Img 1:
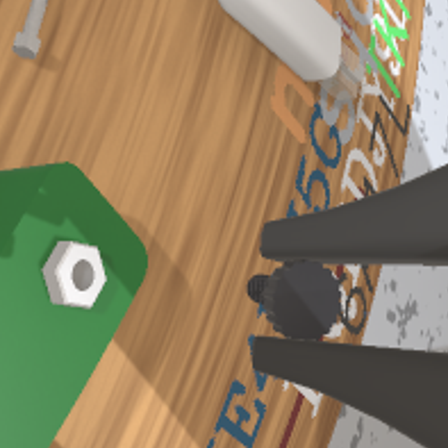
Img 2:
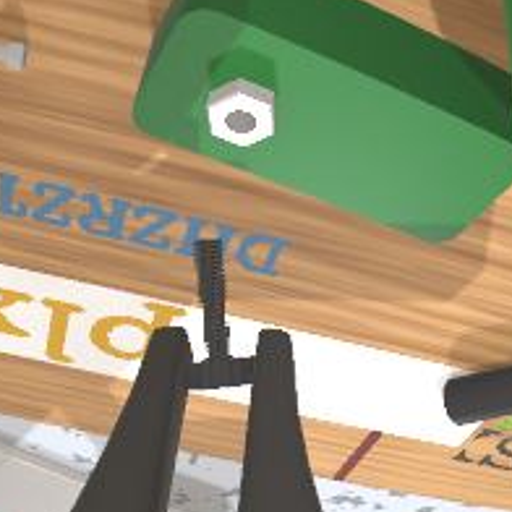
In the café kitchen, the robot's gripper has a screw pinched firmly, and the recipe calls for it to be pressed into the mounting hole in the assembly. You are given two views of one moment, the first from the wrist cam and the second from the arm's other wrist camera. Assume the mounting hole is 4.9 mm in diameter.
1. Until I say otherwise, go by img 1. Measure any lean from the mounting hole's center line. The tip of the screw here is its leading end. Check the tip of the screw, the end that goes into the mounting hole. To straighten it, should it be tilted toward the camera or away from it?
Toward the camera
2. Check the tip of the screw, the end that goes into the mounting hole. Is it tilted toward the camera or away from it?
Away from it
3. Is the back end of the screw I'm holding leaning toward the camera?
Yes.
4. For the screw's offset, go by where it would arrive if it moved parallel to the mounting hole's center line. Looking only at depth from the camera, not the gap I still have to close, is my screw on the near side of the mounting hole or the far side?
It's on the far side.
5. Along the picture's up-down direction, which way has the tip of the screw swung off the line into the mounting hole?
Upward
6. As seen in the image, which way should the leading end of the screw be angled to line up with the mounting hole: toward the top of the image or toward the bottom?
bottom
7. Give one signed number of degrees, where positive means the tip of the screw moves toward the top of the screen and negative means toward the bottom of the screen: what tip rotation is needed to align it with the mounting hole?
-4
